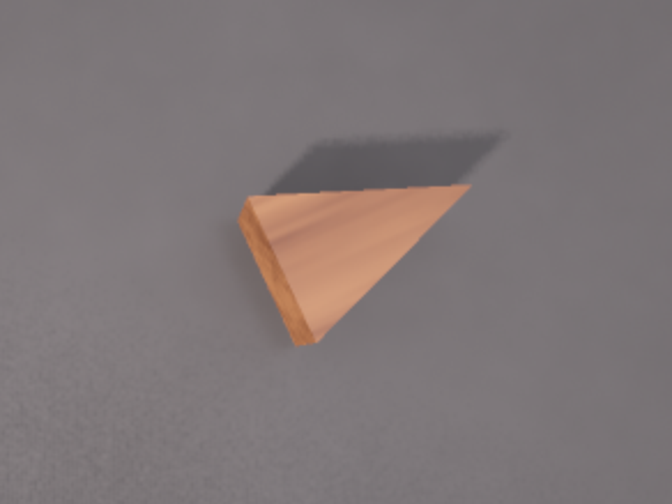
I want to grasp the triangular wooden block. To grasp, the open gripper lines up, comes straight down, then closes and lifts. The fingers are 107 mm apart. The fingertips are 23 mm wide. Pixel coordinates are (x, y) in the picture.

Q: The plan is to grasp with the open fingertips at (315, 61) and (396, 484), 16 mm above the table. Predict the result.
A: It's held firmly, and lifts cleanly.
